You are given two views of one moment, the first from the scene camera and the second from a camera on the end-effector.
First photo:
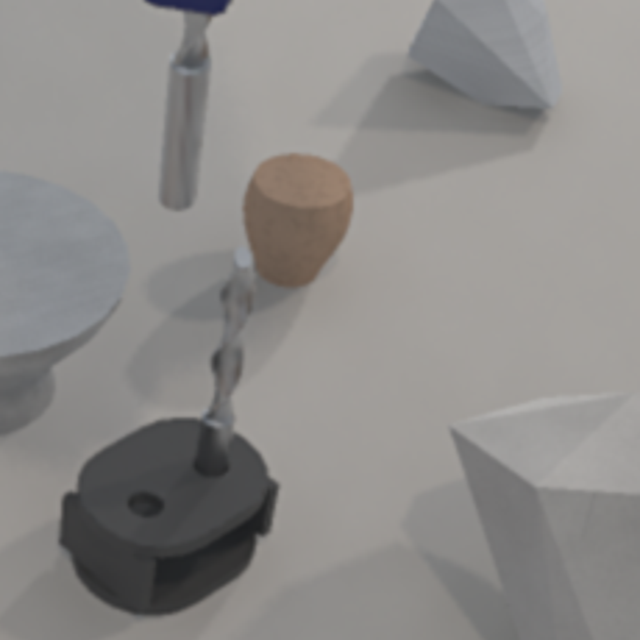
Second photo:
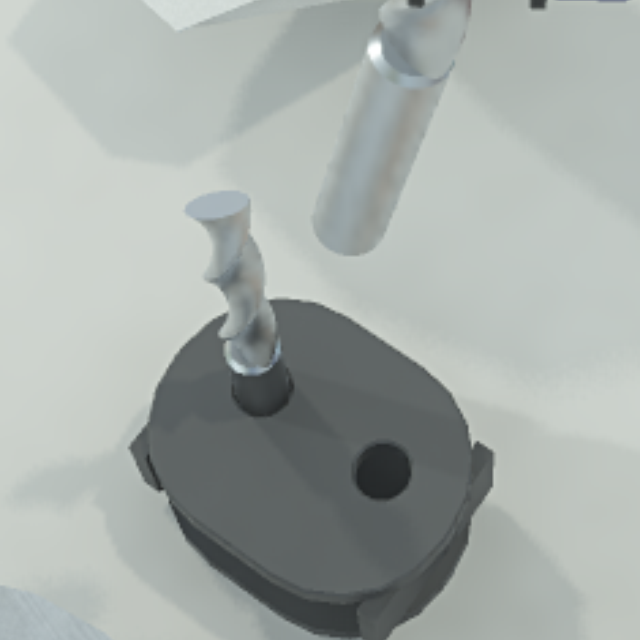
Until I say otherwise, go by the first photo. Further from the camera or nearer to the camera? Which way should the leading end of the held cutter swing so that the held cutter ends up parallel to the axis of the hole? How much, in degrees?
nearer, 11.7°

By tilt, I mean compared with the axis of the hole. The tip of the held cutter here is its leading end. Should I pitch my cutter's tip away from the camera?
No.

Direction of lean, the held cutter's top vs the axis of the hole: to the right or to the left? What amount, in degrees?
left, 0.7°

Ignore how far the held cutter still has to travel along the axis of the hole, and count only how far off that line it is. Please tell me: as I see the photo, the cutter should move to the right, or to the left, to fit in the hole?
To the right

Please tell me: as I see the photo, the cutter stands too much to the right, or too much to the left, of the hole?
Too much to the left

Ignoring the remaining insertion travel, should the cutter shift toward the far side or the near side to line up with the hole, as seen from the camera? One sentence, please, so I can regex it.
It should shift toward the near side.
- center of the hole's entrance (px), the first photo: (145, 503)
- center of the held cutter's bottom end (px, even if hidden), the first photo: (177, 199)
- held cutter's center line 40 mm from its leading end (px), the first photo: (192, 40)
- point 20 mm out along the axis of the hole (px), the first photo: (153, 439)
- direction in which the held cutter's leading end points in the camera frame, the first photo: [0.05, 0.59, 0.80]
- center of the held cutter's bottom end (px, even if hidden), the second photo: (348, 224)
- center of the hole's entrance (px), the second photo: (382, 470)
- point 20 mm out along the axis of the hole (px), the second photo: (377, 422)
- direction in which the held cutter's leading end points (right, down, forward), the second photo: [-0.24, 0.53, 0.81]
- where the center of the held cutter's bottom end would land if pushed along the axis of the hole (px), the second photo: (377, 477)
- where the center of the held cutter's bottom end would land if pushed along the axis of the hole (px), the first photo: (141, 500)

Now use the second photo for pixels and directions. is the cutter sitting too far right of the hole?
no

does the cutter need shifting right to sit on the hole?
yes
